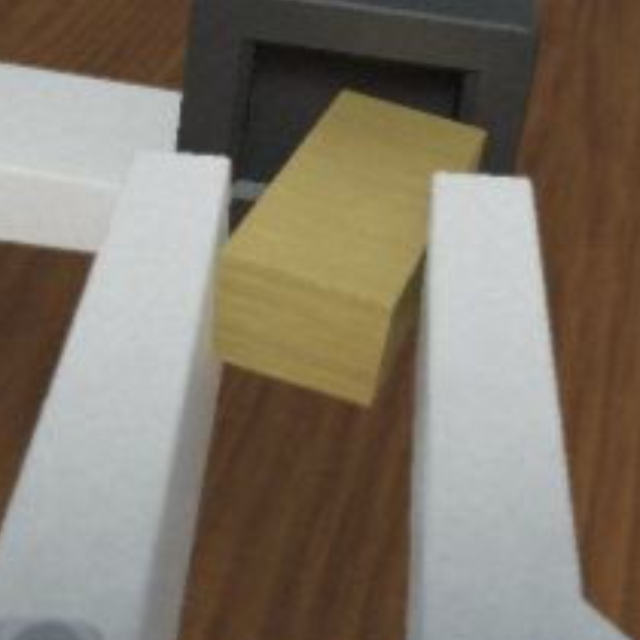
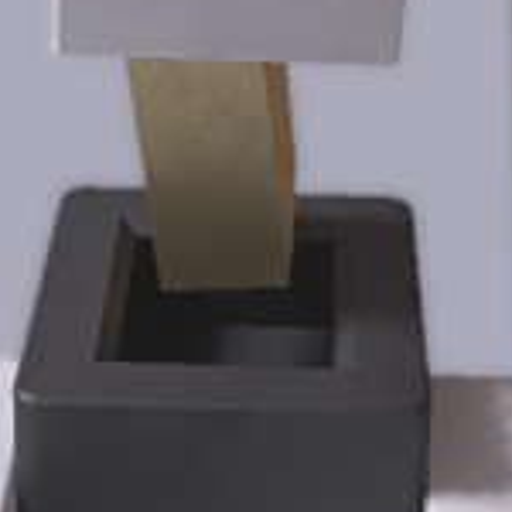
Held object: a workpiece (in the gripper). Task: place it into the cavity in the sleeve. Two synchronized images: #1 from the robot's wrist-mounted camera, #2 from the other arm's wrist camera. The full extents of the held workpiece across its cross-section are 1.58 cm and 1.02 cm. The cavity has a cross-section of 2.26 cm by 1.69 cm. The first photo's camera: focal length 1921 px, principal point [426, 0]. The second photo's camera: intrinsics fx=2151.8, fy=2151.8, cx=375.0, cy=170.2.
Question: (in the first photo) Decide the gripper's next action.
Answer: Tilt the workpiece's tail end 13° right and 8° away from the camera, pivoting on its tip. Roll it 3° counterclockwise, as seen from its tail end. Shift the workpiece 6.0 mm left. Then slide it straight in.

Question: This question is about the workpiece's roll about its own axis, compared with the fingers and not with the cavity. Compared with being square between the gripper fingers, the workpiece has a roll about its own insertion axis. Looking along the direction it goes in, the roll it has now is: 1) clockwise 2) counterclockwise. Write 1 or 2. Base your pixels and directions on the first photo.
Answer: 1

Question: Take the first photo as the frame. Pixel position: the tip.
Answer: [404, 152]

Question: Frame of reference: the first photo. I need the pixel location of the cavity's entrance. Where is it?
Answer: [349, 134]

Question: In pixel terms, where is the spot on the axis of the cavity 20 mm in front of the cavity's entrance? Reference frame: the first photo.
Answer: [339, 239]

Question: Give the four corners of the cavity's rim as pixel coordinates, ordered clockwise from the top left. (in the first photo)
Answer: [253, 51], [466, 80], [441, 214], [236, 186]

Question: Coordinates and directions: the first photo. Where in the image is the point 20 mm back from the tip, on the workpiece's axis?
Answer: [356, 230]

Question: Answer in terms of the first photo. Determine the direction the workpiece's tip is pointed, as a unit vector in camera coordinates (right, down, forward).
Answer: [0.22, -0.30, 0.93]

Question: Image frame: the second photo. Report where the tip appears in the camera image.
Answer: [232, 224]

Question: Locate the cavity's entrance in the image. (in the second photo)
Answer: [231, 285]

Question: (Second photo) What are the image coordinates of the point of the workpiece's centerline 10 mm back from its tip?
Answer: [219, 128]

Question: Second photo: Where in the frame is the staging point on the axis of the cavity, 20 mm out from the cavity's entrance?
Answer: [236, 55]

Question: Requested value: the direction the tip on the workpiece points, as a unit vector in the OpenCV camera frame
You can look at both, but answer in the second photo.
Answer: [0.06, 0.78, 0.62]

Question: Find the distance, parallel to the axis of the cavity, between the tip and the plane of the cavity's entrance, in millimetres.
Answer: 2.5 mm

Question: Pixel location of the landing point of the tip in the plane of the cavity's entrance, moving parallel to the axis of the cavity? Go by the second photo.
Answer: [231, 251]

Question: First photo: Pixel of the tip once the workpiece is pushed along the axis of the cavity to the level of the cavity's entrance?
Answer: [405, 140]

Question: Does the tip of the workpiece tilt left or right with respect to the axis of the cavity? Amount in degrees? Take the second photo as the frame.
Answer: 7° right

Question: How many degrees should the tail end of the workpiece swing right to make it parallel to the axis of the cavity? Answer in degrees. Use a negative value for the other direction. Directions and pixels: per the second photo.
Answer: 7
